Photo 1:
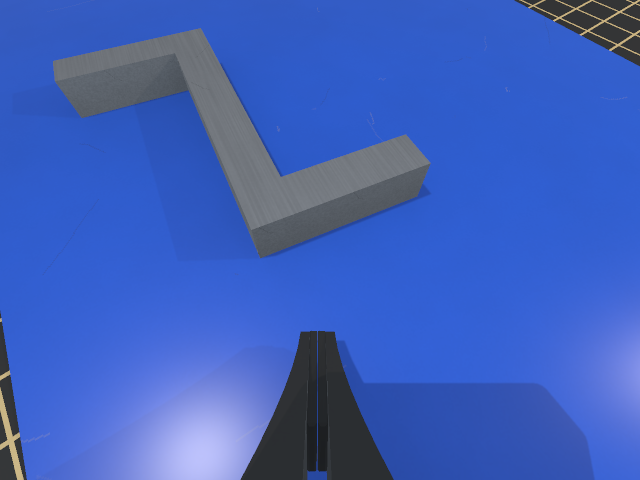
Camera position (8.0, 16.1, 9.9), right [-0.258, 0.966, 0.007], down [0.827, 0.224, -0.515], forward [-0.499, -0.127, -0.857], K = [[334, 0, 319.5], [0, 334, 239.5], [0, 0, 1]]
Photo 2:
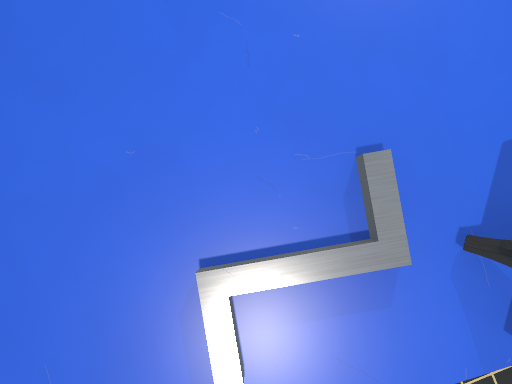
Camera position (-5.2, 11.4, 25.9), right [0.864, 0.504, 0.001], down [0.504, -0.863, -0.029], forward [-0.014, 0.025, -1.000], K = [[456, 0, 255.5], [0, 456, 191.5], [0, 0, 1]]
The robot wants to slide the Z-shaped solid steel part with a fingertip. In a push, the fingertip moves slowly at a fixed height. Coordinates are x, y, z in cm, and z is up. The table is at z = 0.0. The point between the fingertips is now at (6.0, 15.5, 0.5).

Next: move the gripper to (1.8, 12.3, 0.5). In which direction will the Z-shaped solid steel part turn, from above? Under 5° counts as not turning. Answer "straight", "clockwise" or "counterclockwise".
straight
